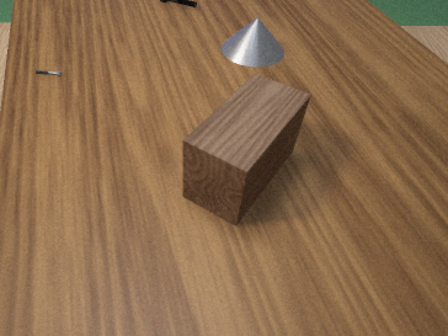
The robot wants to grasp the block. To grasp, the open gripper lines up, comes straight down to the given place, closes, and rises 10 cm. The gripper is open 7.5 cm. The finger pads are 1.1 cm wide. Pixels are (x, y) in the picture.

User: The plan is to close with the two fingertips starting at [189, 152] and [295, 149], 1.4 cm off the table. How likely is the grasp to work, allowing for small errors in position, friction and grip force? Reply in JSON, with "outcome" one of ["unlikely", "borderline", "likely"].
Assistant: {"outcome": "borderline"}
